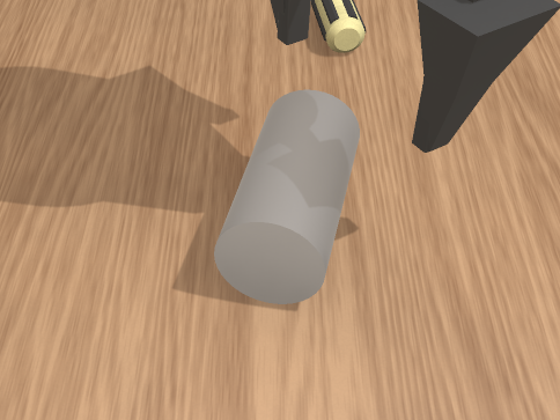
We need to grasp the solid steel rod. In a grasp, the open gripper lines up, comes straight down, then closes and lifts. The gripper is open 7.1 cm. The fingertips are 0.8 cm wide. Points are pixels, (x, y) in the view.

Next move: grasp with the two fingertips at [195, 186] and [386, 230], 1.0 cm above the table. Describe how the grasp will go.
It's held firmly, and lifts cleanly.
